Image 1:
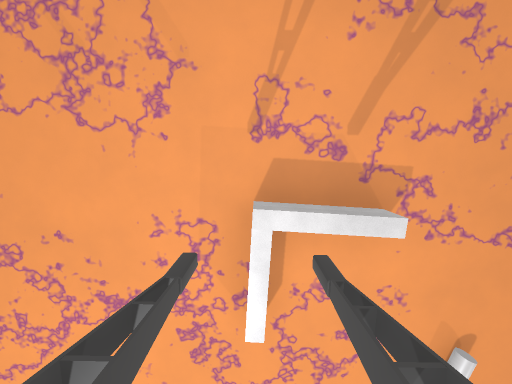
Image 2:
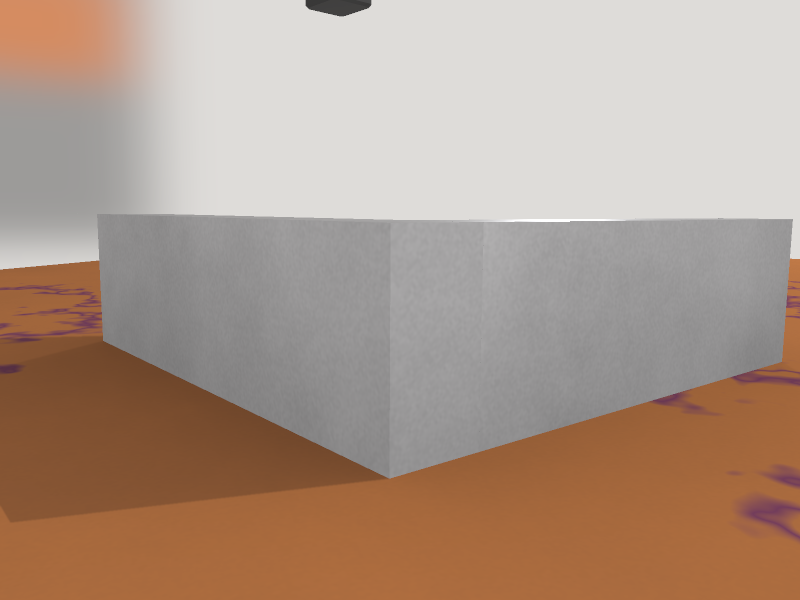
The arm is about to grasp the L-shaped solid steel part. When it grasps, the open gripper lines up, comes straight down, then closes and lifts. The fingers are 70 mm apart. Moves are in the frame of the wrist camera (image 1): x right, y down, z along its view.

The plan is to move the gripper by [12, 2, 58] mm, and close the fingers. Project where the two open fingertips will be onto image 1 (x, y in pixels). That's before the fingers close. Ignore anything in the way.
[229, 240] and [307, 241]

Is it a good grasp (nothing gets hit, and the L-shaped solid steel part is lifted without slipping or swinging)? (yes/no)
yes

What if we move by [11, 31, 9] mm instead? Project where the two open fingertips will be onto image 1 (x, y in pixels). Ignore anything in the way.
[218, 302] and [325, 304]

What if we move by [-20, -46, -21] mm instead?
[146, 182] and [283, 184]

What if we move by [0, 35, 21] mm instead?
[206, 298] and [304, 300]

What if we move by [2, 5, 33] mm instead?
[212, 252] and [304, 254]

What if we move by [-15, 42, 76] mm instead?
[204, 277] and [276, 279]

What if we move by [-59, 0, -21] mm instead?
[71, 273] and [208, 275]

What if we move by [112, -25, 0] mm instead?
[381, 218] and [496, 220]
